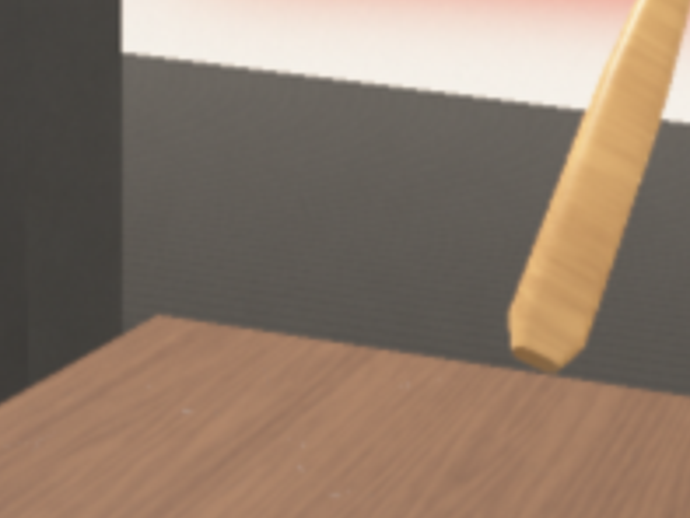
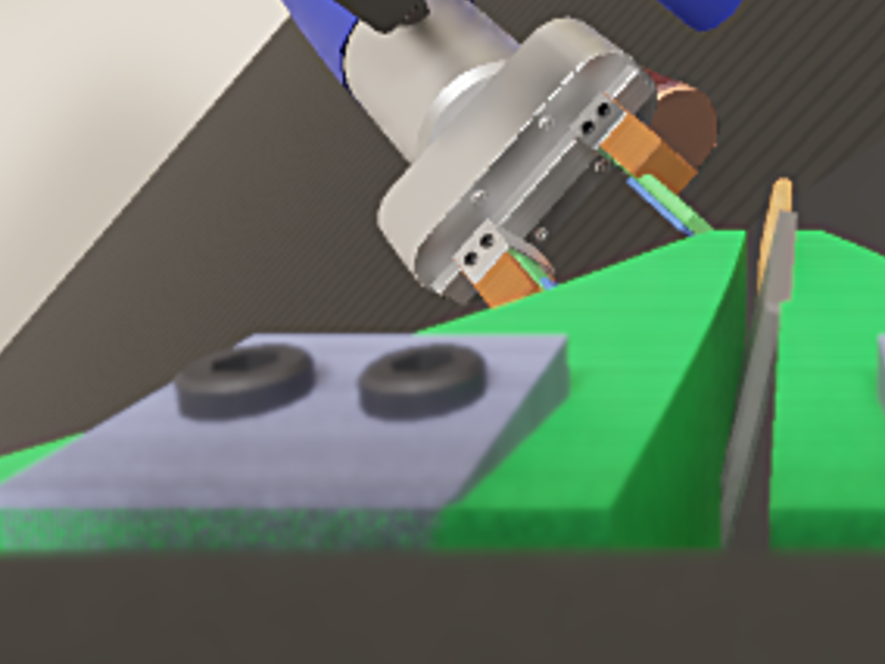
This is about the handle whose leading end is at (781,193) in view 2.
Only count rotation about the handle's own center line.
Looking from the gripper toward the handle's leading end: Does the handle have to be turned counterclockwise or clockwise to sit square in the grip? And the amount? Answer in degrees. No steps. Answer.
13.5° counterclockwise

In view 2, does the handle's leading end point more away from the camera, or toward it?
away

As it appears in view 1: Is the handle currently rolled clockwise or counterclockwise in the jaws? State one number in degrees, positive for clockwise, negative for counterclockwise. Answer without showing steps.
-13.5

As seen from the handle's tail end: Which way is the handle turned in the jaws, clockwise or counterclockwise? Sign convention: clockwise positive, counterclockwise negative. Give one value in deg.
13.5

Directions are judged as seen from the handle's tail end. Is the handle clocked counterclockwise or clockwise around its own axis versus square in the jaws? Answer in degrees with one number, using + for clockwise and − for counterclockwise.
13.5
